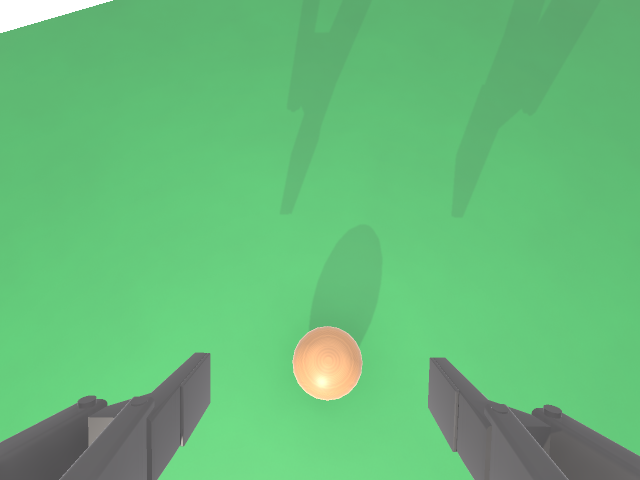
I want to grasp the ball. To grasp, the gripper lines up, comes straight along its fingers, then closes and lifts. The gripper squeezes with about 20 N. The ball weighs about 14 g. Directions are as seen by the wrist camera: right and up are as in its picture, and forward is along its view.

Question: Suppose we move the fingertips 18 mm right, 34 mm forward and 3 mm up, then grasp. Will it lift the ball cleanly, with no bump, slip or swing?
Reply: Yes.

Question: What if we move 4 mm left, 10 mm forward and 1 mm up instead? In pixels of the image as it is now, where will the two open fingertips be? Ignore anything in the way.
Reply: (208, 366) and (411, 370)

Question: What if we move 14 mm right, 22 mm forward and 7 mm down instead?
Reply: (255, 374) and (444, 377)
